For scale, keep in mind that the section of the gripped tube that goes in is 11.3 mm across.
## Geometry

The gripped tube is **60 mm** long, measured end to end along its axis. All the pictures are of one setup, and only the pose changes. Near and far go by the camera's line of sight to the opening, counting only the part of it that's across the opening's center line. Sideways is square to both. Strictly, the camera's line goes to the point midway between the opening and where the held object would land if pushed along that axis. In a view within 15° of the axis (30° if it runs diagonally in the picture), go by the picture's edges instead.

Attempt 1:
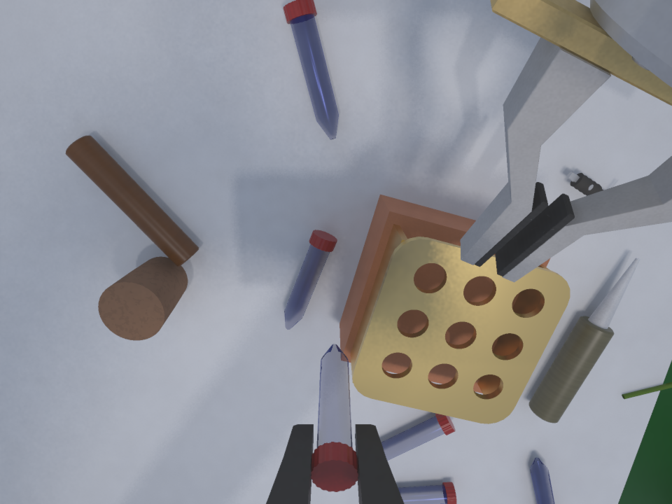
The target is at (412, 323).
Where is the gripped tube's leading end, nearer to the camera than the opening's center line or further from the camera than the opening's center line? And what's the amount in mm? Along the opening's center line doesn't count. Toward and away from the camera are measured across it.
further, 4.4 mm
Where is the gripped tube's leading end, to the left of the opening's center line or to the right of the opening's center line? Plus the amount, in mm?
left, 34.2 mm

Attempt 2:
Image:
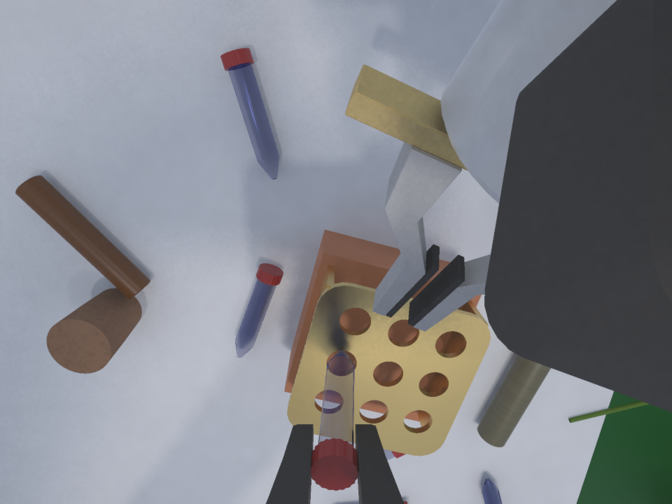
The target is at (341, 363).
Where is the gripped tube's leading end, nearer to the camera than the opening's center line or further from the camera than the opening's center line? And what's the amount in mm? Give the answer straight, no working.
nearer, 5.7 mm

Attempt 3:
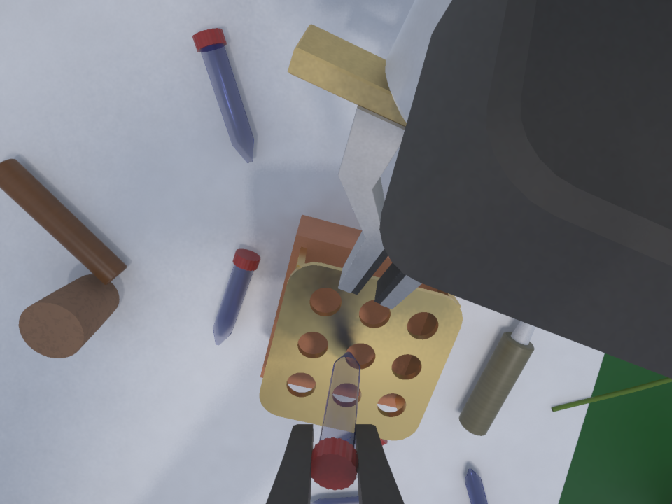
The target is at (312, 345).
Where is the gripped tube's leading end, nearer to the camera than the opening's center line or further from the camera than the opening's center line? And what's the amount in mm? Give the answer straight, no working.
further, 3.2 mm
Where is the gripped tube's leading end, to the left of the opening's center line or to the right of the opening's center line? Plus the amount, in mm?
right, 15.4 mm

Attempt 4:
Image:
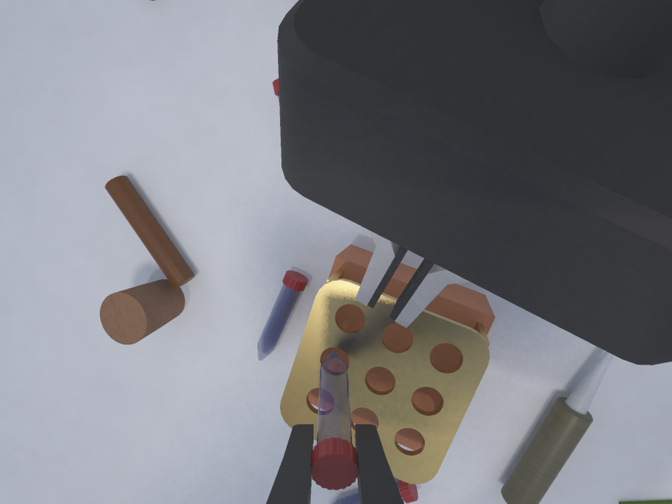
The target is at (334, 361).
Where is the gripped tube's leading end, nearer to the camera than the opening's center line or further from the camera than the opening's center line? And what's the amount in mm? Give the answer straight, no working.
nearer, 4.5 mm

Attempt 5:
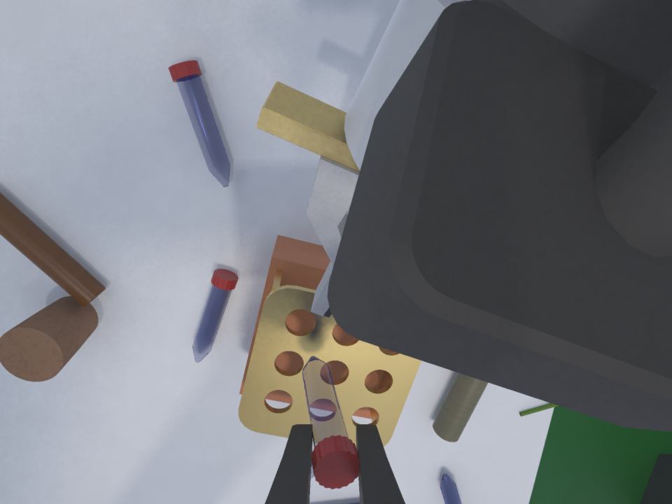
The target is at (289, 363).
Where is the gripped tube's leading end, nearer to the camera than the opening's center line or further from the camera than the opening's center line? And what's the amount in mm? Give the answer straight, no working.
nearer, 7.7 mm
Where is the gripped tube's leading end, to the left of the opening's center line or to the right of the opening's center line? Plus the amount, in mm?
right, 10.4 mm

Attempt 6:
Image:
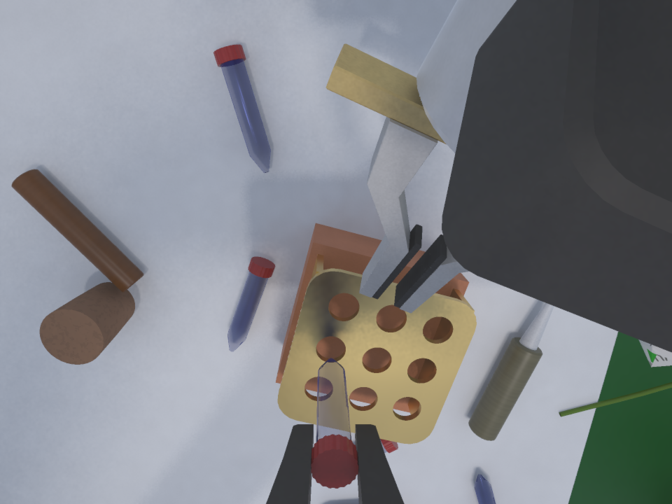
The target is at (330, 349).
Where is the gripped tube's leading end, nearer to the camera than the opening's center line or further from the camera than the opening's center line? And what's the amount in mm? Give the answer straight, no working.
further, 2.4 mm
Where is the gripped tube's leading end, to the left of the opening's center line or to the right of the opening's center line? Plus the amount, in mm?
0.0 mm

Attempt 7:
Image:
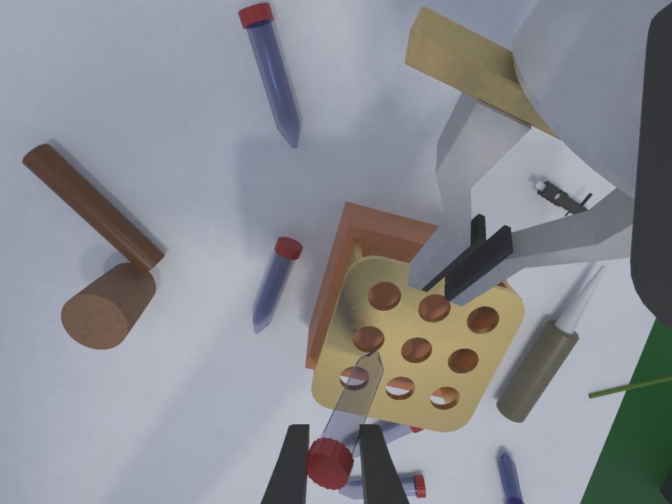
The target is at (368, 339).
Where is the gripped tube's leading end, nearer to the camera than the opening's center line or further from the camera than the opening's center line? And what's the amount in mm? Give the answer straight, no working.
further, 5.9 mm
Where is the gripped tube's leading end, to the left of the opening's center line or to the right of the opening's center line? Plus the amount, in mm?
right, 2.2 mm
